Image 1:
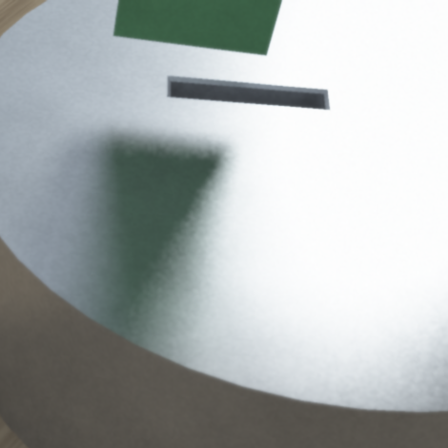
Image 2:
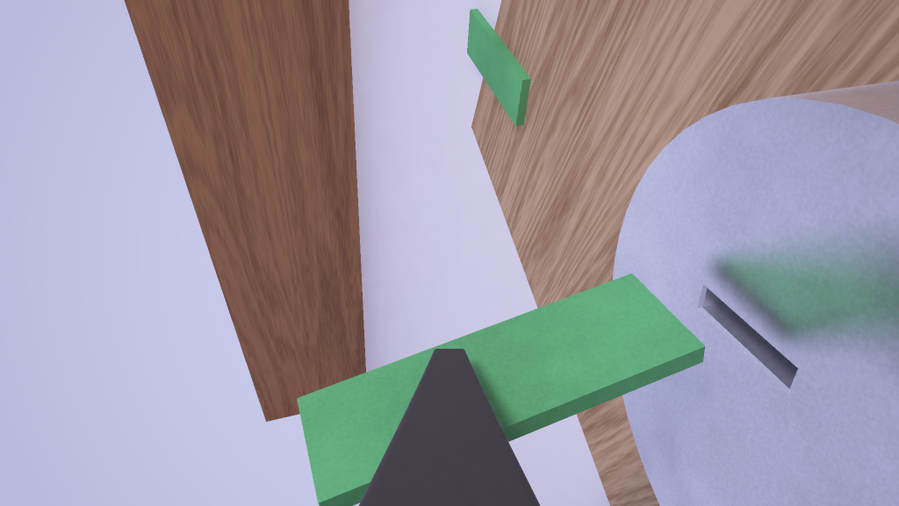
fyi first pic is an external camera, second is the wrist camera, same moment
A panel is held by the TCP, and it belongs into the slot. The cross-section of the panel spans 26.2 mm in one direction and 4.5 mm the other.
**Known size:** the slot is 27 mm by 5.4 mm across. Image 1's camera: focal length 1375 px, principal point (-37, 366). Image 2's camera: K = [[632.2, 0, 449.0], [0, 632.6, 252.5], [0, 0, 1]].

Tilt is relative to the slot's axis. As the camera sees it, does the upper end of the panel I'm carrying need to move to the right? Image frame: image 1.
No
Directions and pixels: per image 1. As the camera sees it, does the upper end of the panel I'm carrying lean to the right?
Yes
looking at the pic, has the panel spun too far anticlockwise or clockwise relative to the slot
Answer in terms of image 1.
clockwise
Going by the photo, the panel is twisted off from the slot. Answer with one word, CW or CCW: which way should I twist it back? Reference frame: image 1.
CCW
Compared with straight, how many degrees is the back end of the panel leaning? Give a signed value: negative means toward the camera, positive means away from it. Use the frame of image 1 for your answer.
-9.1°
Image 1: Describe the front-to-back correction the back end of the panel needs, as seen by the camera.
Leaning away from the camera
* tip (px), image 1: (190, 37)
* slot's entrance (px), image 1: (248, 92)
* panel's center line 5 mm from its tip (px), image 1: (195, 15)
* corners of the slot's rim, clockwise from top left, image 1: (171, 77), (324, 90), (326, 108), (170, 95)
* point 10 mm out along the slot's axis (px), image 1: (258, 43)
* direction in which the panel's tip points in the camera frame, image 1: [-0.03, 0.57, 0.82]
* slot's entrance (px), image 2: (742, 335)
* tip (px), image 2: (665, 314)
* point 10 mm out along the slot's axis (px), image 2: (700, 345)
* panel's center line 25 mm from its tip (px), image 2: (562, 354)
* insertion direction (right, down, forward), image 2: [0.96, -0.17, 0.24]
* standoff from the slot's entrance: 10.4 mm
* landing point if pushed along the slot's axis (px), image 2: (707, 305)
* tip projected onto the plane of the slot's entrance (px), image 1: (182, 89)
